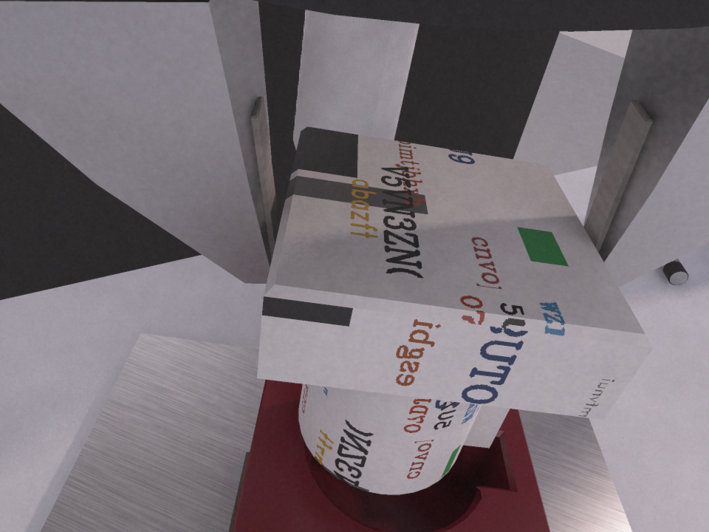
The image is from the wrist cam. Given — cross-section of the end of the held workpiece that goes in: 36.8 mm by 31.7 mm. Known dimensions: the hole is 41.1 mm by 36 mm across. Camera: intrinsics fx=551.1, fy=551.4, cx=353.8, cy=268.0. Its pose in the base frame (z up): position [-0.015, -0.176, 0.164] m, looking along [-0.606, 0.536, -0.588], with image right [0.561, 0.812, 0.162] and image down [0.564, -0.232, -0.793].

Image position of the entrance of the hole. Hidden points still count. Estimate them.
[396, 445]
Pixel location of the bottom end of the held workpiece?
[379, 421]
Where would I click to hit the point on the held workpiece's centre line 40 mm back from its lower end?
[429, 257]
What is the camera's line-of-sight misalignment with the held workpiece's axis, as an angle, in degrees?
39°
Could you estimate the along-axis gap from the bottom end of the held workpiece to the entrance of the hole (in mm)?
7.6 mm
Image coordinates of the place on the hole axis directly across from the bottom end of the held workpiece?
[404, 421]
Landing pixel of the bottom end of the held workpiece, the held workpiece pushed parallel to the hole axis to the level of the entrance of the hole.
[372, 445]
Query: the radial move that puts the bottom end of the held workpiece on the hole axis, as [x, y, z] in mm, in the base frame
[2.4, 4.5, 0.0]
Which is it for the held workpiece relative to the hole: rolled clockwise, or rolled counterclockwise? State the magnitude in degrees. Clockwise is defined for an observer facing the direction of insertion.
Counterclockwise, 1°
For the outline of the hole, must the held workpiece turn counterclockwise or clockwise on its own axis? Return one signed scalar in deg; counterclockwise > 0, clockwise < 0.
-1
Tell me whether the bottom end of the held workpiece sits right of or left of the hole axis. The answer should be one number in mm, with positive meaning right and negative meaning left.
-4.6
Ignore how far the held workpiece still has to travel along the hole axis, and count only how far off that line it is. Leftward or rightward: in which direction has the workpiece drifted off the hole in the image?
Leftward
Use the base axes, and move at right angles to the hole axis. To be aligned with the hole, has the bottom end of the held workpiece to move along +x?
Yes
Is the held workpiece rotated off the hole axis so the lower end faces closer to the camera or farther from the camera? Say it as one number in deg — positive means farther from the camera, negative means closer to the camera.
1
